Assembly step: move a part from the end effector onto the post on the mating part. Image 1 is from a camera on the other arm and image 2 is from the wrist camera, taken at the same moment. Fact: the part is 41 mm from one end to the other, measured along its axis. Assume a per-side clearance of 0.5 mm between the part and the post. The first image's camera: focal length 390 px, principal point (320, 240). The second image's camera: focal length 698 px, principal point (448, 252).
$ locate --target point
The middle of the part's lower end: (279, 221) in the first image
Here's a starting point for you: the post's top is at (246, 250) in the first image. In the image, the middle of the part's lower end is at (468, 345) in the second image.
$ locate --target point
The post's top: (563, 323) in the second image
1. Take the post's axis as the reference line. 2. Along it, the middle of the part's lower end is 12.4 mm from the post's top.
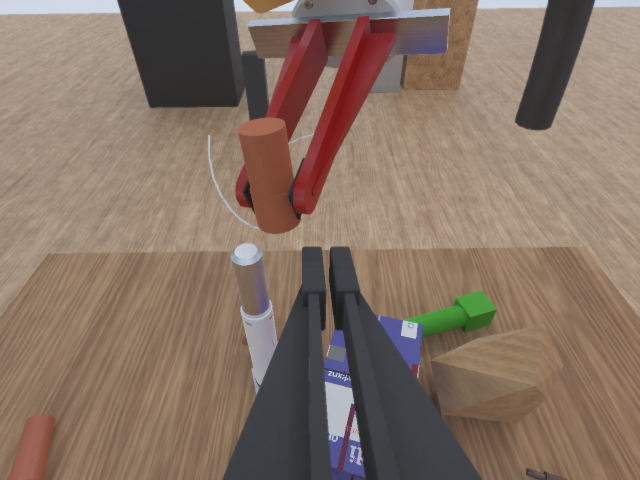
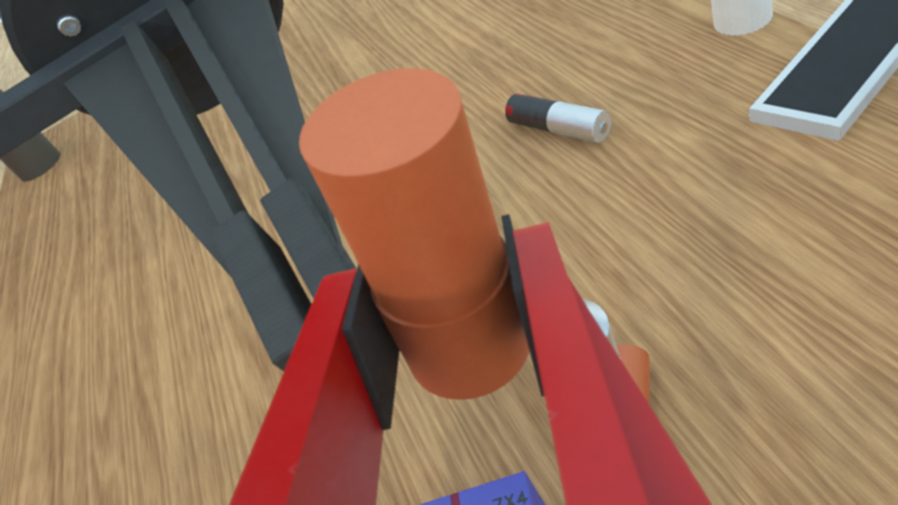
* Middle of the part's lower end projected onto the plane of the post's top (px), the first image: (281, 243)

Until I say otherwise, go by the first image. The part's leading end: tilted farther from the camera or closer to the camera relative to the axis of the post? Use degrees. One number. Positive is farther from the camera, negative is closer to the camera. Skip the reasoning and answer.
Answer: -5

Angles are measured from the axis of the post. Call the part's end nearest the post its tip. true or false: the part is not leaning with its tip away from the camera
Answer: true
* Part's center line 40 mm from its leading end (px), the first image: (261, 128)

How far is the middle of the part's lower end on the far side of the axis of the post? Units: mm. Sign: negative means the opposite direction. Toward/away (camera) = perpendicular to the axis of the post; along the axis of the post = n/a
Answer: 1.3

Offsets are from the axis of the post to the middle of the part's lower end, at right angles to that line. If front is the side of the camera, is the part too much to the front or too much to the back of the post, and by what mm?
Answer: Too much to the back, 1.3 mm.
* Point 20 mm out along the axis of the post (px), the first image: (239, 213)
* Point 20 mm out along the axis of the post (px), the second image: (529, 239)

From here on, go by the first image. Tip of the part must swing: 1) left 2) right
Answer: 1

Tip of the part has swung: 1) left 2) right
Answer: 2
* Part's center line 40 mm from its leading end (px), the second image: (381, 123)
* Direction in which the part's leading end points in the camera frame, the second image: [0.24, 0.66, 0.71]
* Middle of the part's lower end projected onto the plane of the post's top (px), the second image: (495, 391)

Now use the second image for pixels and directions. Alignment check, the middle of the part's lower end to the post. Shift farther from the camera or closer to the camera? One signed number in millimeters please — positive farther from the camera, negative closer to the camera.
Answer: 6.3

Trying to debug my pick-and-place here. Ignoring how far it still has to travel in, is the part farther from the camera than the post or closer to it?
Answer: Closer
